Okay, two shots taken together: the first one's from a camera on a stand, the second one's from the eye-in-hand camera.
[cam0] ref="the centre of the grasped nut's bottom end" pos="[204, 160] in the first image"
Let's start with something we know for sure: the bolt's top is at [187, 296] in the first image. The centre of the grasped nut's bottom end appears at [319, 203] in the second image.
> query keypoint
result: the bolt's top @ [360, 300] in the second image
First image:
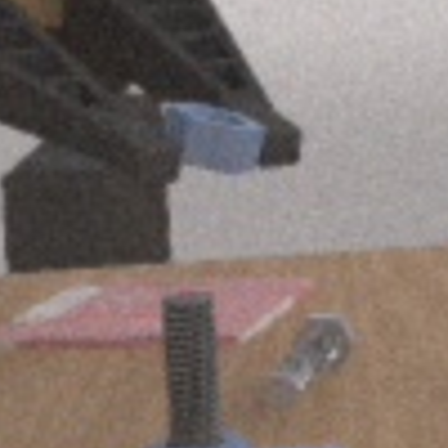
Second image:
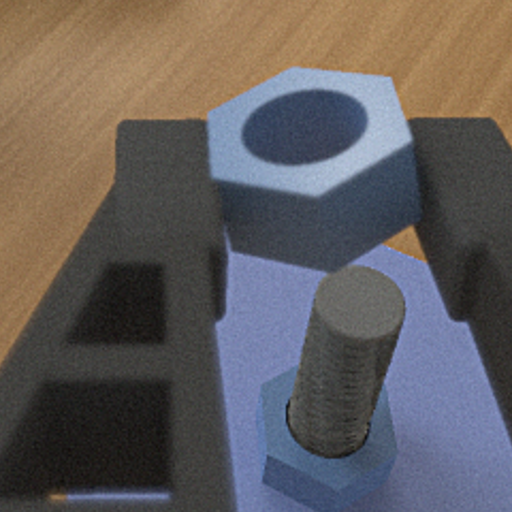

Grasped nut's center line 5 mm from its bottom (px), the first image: [212, 134]
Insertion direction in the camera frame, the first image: [0.05, 1.00, 0.04]
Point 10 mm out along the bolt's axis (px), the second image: [376, 245]
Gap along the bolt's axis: 23.1 mm
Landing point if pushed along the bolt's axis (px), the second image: [290, 341]
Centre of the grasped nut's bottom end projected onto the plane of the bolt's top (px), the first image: [212, 285]
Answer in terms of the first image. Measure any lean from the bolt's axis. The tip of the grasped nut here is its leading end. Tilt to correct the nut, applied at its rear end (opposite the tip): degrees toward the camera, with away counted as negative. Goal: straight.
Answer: -4°
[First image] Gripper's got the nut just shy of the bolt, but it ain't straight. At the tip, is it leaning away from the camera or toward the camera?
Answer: Away
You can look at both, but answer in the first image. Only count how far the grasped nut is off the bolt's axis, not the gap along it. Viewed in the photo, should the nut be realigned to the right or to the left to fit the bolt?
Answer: Left
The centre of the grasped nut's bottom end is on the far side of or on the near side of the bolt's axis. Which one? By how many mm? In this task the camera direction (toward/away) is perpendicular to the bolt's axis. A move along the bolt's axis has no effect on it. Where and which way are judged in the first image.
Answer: 8.2 mm to the far side
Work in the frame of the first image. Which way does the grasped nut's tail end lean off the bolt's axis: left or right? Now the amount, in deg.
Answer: 18° right
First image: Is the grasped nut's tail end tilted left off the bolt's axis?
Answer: No
